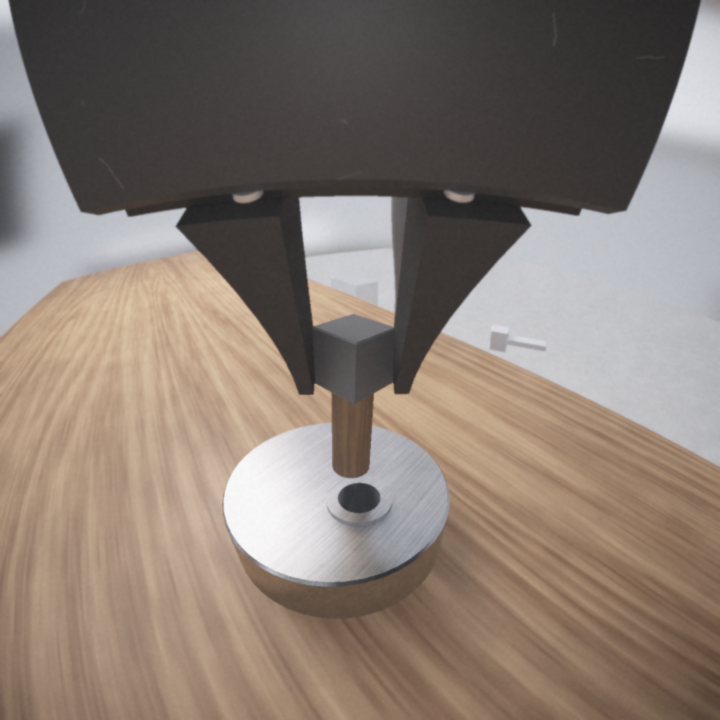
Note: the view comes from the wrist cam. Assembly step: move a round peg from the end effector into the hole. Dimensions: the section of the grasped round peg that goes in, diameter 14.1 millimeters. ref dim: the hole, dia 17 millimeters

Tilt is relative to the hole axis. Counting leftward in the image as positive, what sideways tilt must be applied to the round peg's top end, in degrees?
3°

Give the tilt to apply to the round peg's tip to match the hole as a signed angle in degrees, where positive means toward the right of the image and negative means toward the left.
+3°

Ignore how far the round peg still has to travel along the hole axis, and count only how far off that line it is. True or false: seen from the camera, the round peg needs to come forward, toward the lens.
True

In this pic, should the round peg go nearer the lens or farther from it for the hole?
Nearer

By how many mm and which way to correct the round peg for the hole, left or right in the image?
2.8 mm right
